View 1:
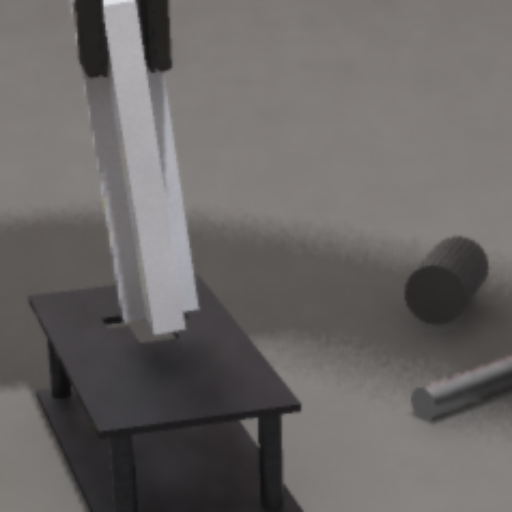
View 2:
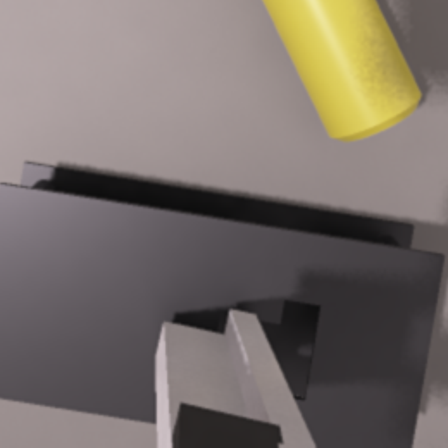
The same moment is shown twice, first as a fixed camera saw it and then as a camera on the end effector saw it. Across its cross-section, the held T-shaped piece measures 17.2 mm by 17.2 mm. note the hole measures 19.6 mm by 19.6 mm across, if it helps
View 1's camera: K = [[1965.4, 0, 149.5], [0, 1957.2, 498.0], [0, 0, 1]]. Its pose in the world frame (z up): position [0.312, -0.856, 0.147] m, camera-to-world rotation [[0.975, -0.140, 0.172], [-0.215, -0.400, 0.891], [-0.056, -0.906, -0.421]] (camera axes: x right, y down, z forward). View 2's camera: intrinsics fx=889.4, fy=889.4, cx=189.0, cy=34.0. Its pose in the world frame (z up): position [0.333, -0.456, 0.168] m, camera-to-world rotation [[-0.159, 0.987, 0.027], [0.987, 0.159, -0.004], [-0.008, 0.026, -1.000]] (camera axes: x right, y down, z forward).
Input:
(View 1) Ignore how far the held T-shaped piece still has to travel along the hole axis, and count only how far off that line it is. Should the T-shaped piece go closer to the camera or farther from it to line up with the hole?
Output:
Farther
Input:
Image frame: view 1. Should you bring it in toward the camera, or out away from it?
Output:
Out away from it
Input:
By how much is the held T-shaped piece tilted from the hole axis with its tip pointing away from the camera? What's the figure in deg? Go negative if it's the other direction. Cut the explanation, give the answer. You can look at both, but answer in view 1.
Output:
-1.2
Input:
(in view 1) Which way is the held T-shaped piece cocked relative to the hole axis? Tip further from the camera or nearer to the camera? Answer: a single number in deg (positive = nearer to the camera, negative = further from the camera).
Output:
1.2
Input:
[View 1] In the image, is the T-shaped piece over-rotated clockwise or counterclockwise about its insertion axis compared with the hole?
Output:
clockwise
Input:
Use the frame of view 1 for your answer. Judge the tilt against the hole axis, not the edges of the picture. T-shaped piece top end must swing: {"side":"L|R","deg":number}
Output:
{"side":"R","deg":5.4}
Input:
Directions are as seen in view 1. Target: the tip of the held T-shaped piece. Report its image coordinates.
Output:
(164, 320)
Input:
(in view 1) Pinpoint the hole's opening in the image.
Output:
(150, 326)
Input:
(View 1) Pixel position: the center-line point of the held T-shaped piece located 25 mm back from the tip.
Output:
(147, 214)
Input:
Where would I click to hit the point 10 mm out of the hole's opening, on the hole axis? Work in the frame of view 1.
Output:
(148, 285)
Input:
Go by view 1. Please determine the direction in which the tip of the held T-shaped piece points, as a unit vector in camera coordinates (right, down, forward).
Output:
[0.15, 0.90, 0.40]
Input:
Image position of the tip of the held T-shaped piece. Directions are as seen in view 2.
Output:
(202, 349)
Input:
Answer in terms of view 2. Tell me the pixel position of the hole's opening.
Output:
(264, 345)
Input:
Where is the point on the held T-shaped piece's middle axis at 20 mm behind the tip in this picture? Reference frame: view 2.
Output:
(209, 383)
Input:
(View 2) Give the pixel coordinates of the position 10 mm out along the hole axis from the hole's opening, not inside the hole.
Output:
(268, 365)
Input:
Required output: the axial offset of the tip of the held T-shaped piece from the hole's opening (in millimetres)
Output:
5.6
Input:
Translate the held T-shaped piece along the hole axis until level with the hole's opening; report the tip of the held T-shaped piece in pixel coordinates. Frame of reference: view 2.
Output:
(202, 338)
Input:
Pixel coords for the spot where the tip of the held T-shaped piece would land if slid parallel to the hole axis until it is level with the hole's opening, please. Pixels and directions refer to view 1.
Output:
(165, 343)
